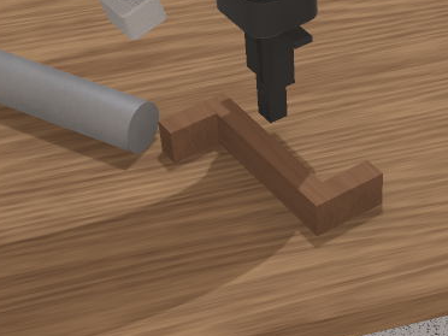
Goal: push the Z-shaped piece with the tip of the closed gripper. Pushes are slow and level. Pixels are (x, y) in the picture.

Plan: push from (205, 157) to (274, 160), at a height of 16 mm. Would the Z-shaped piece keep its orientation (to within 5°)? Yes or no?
Yes
